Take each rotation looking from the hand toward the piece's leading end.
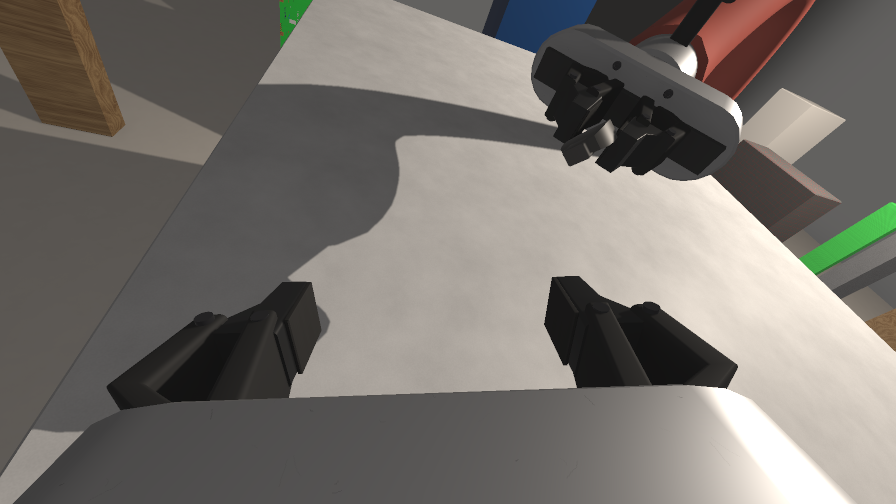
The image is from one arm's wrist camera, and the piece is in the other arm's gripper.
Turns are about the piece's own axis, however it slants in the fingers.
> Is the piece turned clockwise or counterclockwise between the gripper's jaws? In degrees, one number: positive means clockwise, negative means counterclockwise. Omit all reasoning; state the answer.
-31
